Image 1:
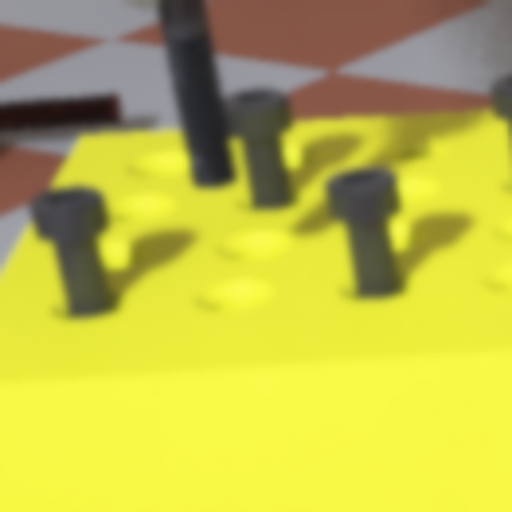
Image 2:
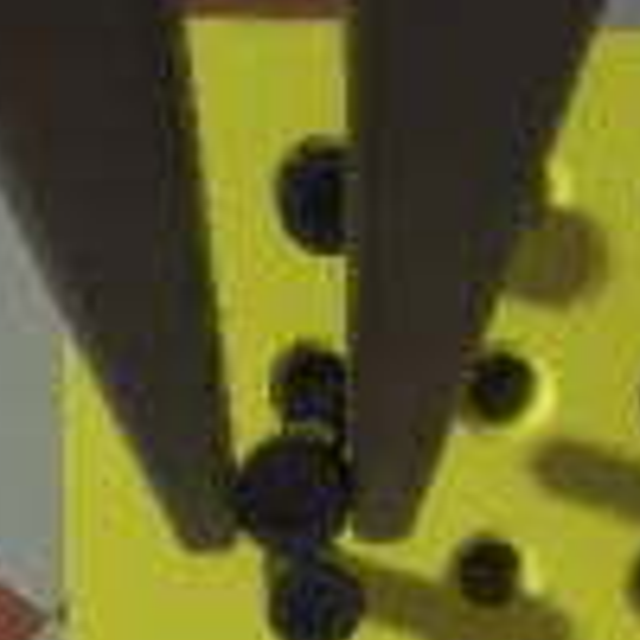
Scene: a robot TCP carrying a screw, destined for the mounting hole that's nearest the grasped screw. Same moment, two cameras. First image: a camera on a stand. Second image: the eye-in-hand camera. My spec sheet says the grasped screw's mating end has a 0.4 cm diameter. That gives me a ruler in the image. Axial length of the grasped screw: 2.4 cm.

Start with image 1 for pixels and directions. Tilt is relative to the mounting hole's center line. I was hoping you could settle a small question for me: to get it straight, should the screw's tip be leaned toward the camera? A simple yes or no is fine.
Yes
